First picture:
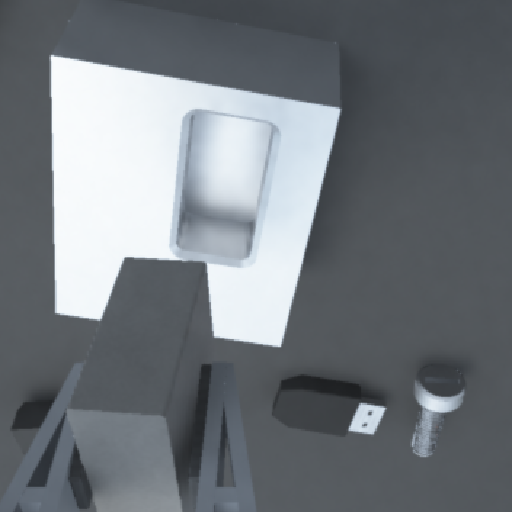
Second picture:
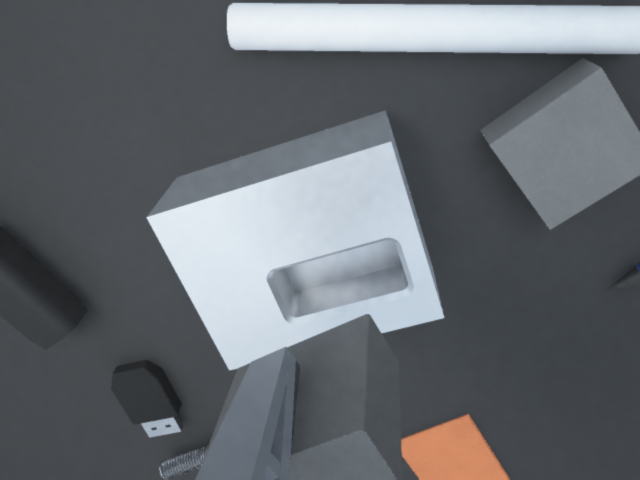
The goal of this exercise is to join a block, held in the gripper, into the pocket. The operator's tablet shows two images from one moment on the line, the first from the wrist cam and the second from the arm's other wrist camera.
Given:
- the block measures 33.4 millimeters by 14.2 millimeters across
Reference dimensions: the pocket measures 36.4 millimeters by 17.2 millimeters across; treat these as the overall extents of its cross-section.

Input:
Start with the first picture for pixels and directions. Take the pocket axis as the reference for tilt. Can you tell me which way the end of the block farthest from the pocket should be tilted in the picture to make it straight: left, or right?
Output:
Right
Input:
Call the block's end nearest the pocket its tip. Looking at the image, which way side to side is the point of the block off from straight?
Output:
Right
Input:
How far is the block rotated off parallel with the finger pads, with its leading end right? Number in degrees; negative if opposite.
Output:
5.4
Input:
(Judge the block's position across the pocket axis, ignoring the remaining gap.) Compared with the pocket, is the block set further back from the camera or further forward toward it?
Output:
Further back
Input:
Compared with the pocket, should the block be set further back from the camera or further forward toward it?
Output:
Further forward
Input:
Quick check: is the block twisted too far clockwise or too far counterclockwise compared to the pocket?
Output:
counterclockwise
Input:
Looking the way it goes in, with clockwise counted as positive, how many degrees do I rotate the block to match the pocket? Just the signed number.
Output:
+10.6
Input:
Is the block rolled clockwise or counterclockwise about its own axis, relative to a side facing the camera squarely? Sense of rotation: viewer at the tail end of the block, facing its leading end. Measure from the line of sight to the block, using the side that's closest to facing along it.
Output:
Counterclockwise
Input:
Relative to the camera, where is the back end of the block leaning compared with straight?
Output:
Away from the camera
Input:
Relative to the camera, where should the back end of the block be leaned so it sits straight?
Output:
Toward the camera
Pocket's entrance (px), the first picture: (221, 195)
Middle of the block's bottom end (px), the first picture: (174, 328)
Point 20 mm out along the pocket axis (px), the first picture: (212, 254)
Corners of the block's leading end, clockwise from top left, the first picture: (122, 256), (206, 261), (219, 391), (148, 386)
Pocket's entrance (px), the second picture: (339, 283)
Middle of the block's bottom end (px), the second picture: (316, 365)
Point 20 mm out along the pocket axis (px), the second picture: (337, 325)
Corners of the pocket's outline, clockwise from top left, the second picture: (269, 274), (393, 240), (410, 291), (290, 322)
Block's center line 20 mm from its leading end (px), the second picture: (304, 433)
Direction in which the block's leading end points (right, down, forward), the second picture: [0.09, -0.42, 0.90]
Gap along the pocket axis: 39.2 mm
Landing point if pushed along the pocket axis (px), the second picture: (325, 272)
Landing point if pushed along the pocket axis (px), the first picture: (198, 202)
